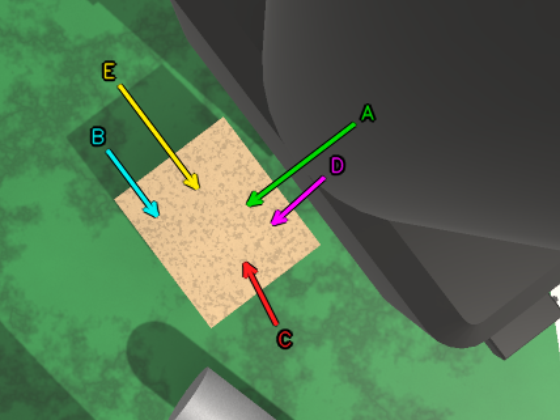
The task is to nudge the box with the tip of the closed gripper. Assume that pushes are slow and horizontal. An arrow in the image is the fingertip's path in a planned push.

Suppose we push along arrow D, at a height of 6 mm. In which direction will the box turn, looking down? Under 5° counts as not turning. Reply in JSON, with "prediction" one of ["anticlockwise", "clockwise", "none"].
{"prediction": "clockwise"}
